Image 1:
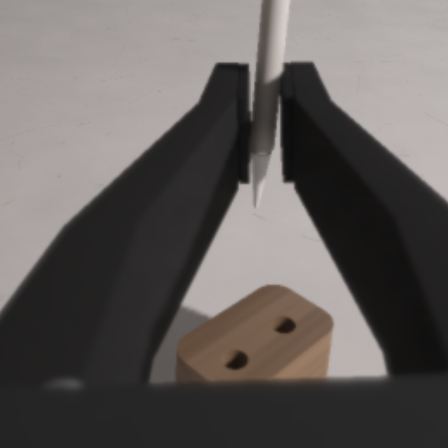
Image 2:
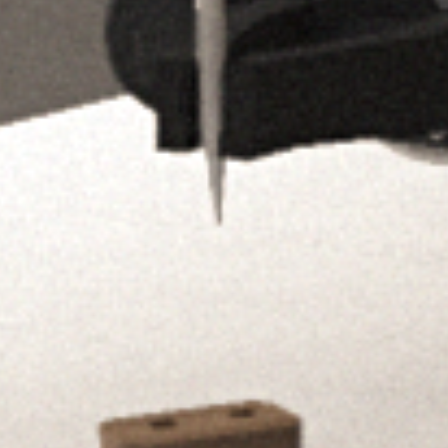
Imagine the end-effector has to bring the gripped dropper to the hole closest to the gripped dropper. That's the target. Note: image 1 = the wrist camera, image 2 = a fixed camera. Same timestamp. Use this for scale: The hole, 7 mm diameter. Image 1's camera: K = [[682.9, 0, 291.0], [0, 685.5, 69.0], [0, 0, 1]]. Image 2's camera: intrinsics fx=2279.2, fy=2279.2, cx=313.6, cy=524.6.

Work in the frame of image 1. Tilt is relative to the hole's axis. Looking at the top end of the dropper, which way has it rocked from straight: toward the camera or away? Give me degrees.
Toward the camera, 3°
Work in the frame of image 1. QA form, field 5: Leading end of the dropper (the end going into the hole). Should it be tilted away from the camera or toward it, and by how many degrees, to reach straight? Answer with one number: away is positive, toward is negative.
-3°
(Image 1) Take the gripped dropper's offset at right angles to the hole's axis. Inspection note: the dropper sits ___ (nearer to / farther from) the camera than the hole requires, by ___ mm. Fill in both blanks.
Farther from, 4.0 mm
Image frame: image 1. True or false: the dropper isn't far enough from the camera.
False
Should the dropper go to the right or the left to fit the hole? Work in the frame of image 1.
It should go to the left.
